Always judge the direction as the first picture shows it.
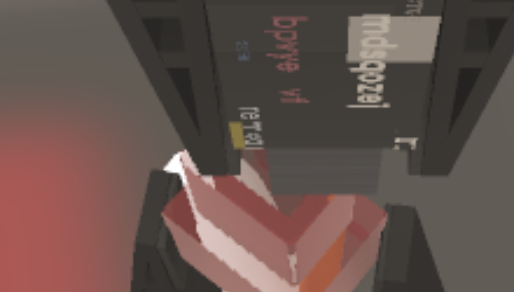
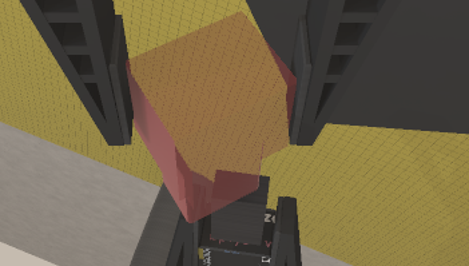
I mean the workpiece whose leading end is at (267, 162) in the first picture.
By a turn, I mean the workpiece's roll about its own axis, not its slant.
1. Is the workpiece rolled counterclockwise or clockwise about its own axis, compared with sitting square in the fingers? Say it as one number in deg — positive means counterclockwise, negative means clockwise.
-30
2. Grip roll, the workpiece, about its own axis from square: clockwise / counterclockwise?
clockwise
